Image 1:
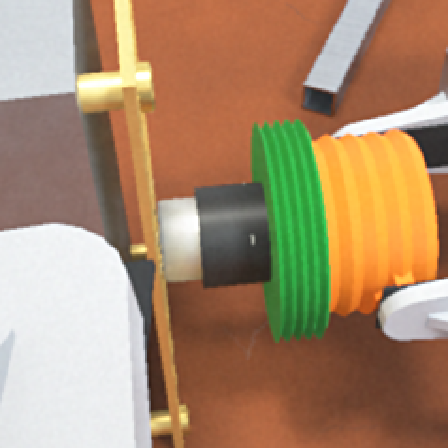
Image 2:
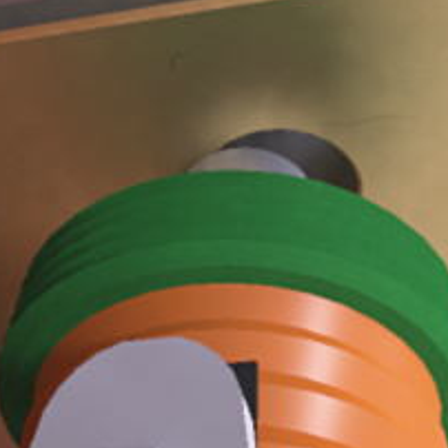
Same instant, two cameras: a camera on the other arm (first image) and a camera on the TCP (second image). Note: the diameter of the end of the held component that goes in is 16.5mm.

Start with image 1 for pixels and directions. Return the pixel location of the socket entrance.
[157, 229]
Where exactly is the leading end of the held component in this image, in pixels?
[161, 241]
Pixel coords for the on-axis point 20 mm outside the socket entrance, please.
[258, 217]
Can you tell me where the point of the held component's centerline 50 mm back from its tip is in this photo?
[410, 217]
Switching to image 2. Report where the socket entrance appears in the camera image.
[279, 193]
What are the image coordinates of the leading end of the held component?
[245, 199]
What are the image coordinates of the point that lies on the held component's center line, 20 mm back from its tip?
[239, 334]
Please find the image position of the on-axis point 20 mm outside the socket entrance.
[279, 332]
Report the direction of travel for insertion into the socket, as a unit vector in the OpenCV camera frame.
[0.04, -0.59, 0.81]
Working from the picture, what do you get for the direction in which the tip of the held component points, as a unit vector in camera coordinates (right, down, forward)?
[0.04, -0.56, 0.83]
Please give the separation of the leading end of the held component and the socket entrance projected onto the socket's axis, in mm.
0 mm
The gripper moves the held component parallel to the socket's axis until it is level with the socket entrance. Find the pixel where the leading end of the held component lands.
[246, 196]
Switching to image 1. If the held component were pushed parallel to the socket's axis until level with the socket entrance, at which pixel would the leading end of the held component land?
[159, 241]
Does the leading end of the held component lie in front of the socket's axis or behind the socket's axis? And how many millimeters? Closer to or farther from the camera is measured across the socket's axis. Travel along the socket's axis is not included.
behind, 3 mm
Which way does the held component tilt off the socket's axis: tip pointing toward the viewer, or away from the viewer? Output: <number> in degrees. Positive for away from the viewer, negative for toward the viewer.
1
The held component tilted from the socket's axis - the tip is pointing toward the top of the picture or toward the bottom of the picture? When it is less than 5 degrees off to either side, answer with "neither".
neither
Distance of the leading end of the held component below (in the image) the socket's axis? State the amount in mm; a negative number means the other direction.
3
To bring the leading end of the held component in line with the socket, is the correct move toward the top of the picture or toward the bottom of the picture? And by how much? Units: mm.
up, 3 mm
